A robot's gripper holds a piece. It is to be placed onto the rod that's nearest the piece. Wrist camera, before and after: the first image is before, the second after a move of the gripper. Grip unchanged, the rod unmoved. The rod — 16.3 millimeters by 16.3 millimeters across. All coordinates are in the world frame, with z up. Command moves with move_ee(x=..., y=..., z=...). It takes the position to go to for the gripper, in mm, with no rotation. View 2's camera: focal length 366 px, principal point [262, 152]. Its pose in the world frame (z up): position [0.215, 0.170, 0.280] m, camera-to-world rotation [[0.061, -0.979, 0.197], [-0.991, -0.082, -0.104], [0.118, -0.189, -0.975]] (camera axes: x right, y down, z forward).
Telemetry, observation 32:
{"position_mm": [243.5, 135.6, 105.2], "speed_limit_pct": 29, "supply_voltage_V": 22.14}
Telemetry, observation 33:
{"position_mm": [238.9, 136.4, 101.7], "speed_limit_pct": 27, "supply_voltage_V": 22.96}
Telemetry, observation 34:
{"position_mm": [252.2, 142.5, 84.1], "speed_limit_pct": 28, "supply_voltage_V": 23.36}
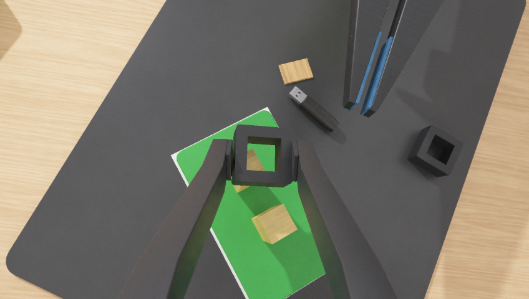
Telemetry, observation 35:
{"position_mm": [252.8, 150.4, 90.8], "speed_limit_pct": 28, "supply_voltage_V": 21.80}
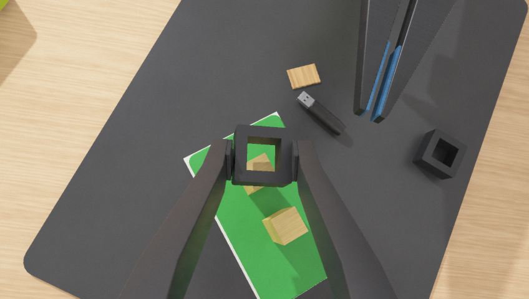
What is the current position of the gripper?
[252.8, 150.4, 90.8]
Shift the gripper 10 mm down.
move_ee(x=252.8, y=150.4, z=80.8)
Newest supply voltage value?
21.80 V
